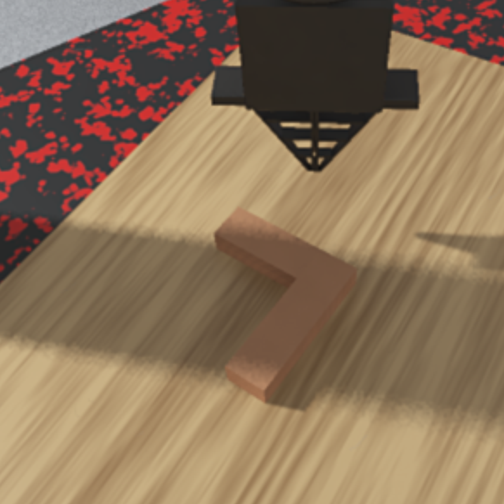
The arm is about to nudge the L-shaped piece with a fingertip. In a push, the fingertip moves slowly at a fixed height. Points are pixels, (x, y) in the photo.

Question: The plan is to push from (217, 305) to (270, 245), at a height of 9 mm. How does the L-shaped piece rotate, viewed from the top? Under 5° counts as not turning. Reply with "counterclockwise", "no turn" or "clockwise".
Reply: clockwise
